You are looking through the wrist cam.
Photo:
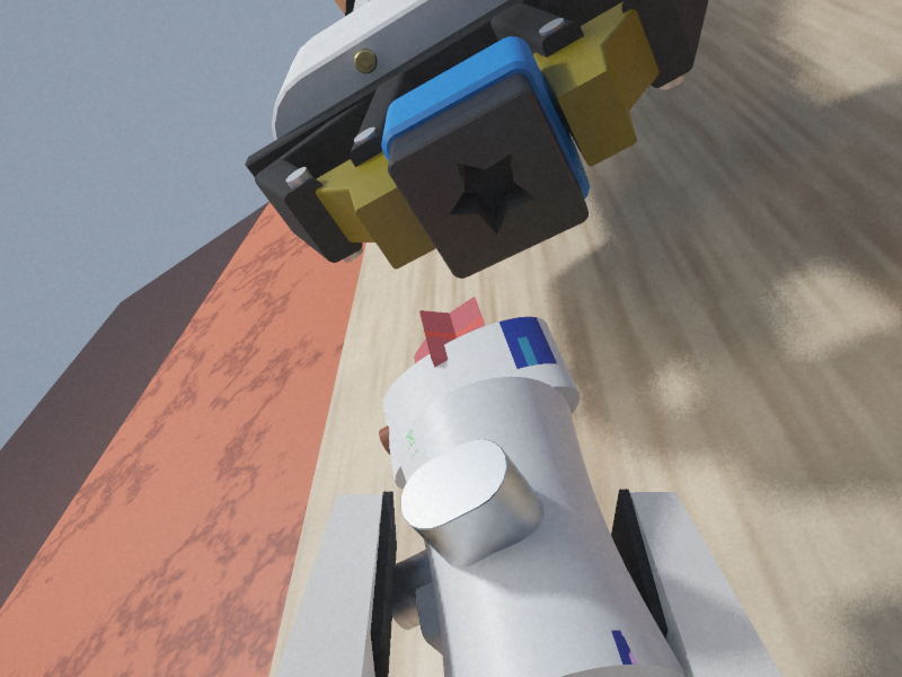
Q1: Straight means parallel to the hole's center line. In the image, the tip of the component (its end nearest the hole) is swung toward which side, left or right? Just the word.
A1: left
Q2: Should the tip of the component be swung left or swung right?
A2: It should be swung right.
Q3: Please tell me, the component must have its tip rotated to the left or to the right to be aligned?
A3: To the right.
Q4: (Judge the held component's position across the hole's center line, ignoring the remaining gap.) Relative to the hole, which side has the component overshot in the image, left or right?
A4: Left
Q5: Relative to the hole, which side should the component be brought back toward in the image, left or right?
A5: Right
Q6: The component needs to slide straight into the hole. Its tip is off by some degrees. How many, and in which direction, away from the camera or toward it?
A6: 2 degrees, toward the camera.
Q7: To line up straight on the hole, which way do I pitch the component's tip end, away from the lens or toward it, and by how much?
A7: Away from the lens, 2°
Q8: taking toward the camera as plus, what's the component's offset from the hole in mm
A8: -10.5 mm
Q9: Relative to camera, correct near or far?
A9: Near
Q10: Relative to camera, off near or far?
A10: Far
